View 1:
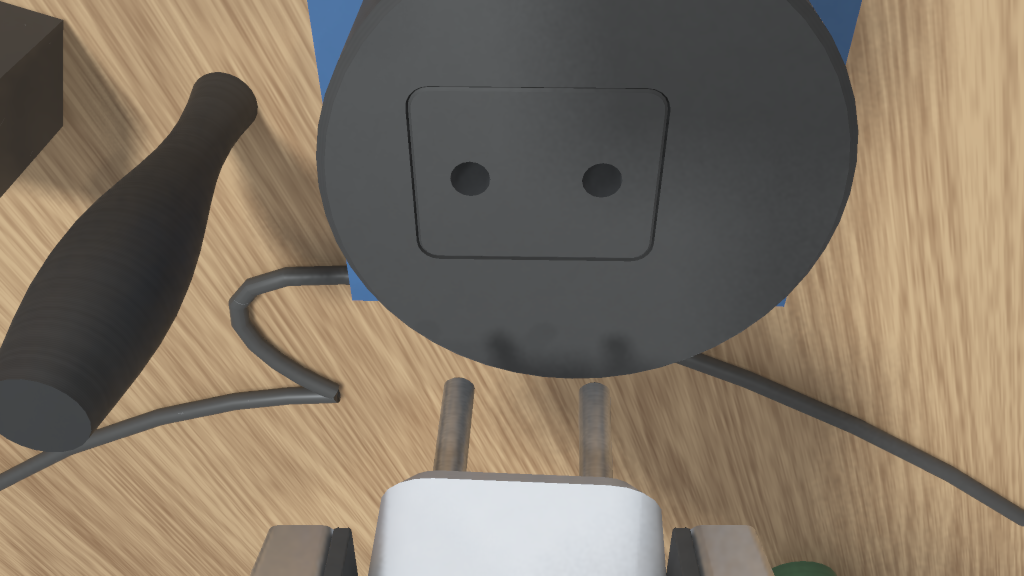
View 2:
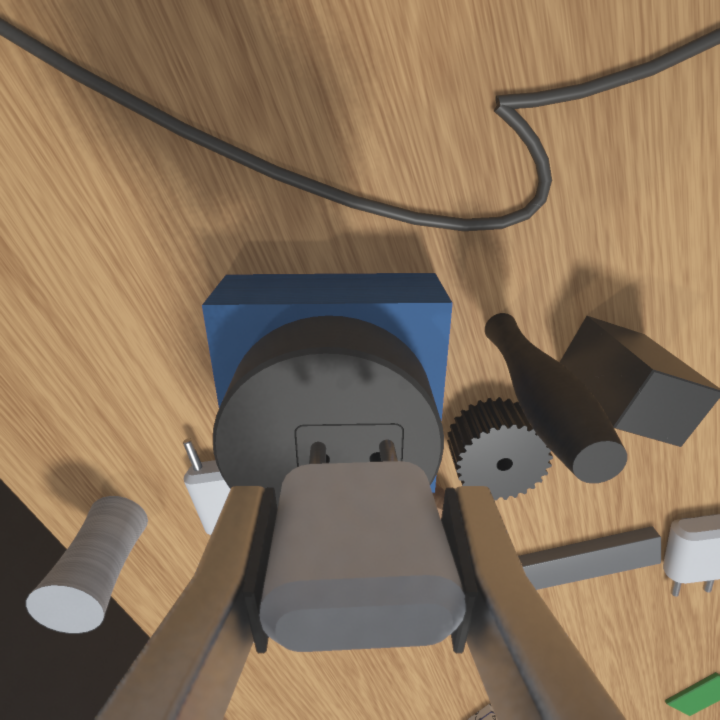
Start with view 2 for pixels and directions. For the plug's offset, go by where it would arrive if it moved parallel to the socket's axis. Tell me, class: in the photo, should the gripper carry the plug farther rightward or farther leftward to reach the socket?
It should carry it farther leftward.

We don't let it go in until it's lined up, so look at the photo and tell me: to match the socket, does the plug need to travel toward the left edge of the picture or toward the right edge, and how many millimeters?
Toward the left edge, 0.9 mm

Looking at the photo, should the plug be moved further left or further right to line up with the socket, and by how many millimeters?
Further left, 0.9 mm

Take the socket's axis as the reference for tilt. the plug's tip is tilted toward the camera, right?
no

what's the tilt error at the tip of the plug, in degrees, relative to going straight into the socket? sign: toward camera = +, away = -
-6.8°

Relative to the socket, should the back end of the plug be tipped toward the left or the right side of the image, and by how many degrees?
Toward the left side, 1.6 degrees

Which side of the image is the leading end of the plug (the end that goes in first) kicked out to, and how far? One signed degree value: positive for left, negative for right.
1.6°

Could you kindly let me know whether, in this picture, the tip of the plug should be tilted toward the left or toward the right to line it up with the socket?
The tip should be tilted toward the right.

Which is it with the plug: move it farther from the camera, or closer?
Move it farther from the camera, 21.3 mm.

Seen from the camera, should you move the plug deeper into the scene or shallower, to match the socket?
Deeper
